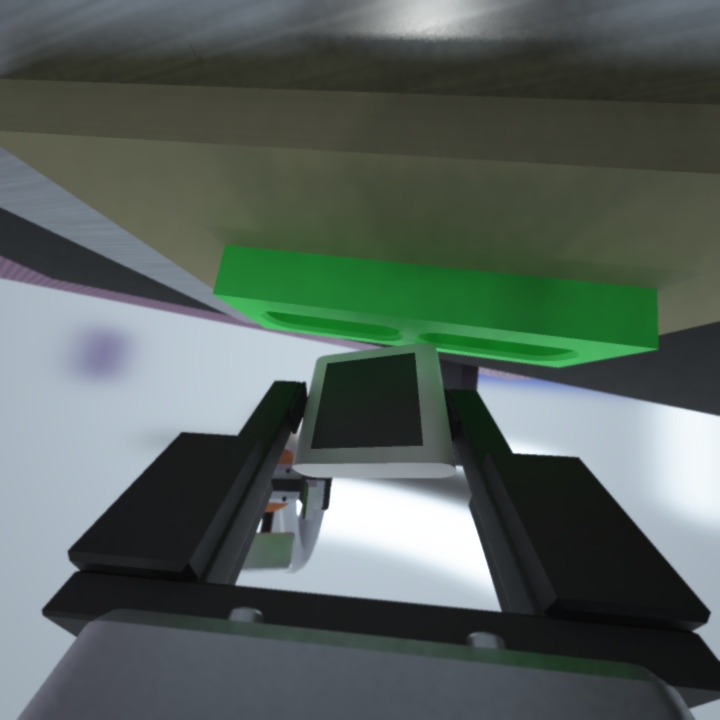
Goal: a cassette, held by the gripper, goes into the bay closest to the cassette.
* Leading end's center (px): x=374, y=361
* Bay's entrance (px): x=331, y=327
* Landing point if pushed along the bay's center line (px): x=377, y=338
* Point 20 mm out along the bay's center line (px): x=323, y=371
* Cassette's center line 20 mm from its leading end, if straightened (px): x=367, y=405
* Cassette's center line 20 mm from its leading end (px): x=372, y=399
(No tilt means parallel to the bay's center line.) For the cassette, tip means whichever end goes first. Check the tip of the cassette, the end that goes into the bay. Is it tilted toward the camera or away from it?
Away from it
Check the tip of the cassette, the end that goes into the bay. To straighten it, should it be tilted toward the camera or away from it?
Toward the camera
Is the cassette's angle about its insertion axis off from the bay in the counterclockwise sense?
Yes.
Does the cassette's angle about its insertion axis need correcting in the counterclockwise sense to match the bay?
No.
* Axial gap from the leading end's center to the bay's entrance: 11.2 mm
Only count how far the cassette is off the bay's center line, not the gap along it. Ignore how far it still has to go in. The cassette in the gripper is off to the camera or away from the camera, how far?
Away from the camera, 5.7 mm.
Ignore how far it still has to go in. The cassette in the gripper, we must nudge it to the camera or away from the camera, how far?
To the camera, 5.7 mm.
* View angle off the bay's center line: 75.3°
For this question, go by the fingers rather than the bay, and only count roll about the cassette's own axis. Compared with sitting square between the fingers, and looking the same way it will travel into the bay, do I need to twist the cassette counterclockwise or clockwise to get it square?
clockwise
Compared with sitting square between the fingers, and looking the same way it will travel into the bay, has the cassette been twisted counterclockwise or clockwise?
counterclockwise
